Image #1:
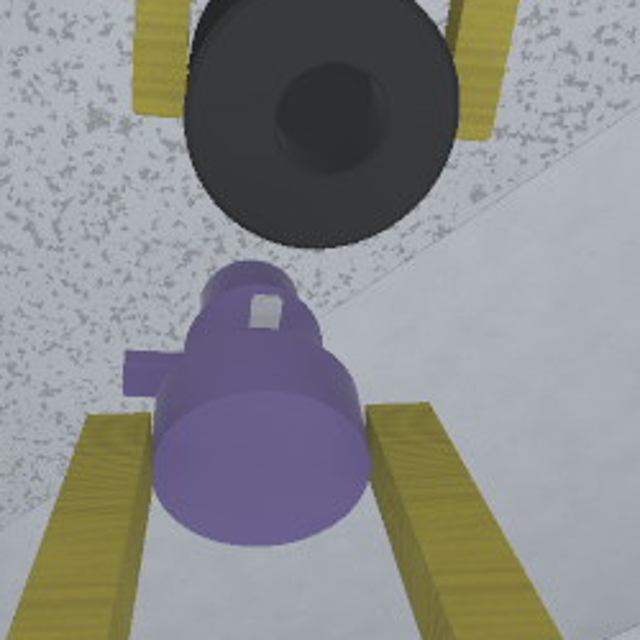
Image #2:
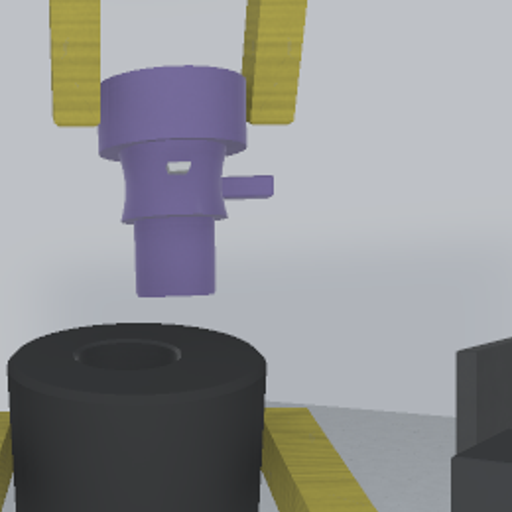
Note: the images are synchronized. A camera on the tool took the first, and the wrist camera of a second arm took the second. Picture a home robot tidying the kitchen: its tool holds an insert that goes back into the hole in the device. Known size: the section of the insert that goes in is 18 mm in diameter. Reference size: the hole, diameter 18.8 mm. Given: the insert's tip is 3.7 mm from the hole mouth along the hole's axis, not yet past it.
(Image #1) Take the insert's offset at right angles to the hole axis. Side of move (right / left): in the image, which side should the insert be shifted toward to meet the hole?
Right
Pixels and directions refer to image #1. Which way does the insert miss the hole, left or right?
left
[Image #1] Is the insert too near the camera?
No
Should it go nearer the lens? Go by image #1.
Yes
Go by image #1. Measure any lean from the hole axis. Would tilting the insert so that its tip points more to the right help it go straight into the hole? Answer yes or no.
no
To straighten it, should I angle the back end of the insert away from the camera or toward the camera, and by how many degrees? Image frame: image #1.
Toward the camera, 11 degrees
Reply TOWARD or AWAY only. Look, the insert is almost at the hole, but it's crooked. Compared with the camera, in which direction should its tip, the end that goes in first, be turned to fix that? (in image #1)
AWAY
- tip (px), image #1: (249, 299)
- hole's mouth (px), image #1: (331, 121)
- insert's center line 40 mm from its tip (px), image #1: (259, 450)
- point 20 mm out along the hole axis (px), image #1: (345, 152)
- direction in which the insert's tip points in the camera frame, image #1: [-0.02, -0.64, 0.77]
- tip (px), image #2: (175, 295)
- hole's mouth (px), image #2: (127, 353)
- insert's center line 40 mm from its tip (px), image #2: (171, 111)
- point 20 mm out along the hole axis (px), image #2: (126, 245)
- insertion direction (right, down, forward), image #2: [0.01, 0.95, 0.32]
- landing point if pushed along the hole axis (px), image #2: (175, 311)
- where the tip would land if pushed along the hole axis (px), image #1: (248, 291)
